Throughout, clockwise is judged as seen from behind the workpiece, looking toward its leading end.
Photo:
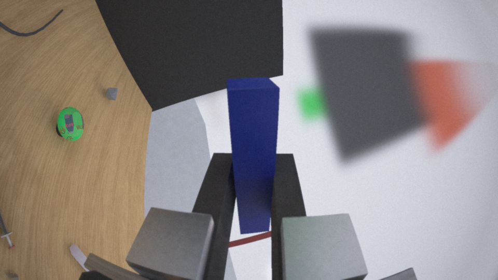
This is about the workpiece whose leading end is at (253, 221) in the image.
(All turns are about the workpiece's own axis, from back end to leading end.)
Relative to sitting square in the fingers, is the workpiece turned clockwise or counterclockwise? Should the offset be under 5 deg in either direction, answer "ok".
counterclockwise
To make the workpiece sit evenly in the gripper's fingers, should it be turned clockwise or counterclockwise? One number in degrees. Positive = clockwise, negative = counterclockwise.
10
